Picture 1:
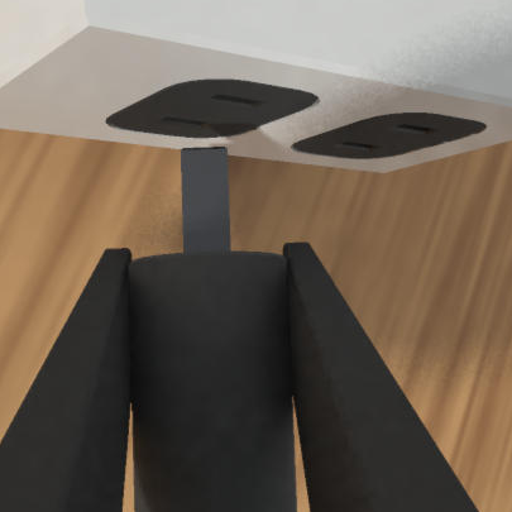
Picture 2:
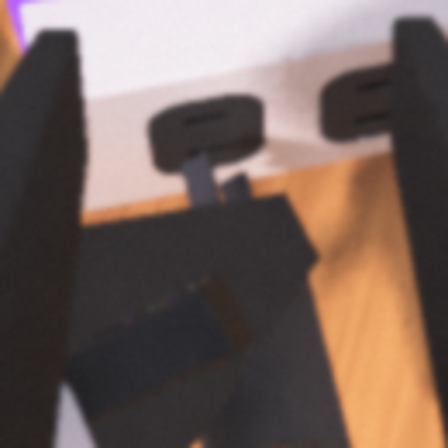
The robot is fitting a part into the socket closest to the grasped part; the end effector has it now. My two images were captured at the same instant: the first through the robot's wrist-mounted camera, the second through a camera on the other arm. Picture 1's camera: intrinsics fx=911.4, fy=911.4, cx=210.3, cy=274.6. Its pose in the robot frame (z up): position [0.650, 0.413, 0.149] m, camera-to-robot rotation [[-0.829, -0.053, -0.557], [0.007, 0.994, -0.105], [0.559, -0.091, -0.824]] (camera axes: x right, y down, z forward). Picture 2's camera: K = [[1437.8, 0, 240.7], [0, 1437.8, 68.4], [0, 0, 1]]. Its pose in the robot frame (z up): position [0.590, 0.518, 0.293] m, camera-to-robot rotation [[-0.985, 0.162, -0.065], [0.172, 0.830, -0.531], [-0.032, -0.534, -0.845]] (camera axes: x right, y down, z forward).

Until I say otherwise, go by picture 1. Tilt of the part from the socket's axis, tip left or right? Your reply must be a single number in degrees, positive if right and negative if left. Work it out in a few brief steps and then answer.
Tip at [204, 157]
30 mm back along its center line: [211, 370]
If it were straight, that would be at [211, 370]
The difference has a component of 0.0 px right
At about 7.18 px/mm, that's 0.0 / 7.18 = 0.0 mm
Its tail end leans asin(0.0 / 30) = 0° that way
=> 0
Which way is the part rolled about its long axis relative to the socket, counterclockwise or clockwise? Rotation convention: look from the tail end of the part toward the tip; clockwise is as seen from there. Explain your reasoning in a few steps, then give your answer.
Across its tip, its midline runs from [181, 158] to [226, 157]
Matched to the socket, that would run from [185, 155] to [222, 160]
So it's rolled about 34° counterclockwise
=> counterclockwise
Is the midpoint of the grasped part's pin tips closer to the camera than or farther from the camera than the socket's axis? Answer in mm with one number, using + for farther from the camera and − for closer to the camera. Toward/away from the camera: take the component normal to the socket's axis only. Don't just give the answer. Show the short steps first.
Picture 1: tip at [204, 157], socket at [209, 112]
Picture 2: tip at [214, 167], socket at [207, 136]
Let g be the gap along the axis, d the offset away from picture 1's camera, and s the offset to the right in picture 1
s ≈ -1.0 mm
In picture 1 it looks 6.3 mm out along the axis: 0.97 g + 0.26 d = 6.3
In picture 2 it looks 0.0 mm across the axis (right is positive): 0.51 d + 0.86 s = 0.0
Solving: g = 6.0 mm, d = 1.7 mm
=> 1.7
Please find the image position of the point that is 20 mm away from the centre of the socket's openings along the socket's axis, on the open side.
[214, 253]
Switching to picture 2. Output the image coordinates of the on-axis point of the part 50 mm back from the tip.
[268, 407]
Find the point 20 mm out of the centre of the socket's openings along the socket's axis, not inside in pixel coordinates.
[227, 225]
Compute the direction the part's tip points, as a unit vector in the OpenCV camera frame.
[-0.20, -0.82, 0.53]
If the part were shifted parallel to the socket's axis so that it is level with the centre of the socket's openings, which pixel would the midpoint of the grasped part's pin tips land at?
[208, 140]
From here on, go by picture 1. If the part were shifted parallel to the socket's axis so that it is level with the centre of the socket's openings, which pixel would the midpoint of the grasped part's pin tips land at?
[202, 115]
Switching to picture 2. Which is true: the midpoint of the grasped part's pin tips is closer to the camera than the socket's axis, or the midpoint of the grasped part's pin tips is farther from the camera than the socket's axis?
farther
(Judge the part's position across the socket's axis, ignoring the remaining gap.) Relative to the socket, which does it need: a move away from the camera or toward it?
toward
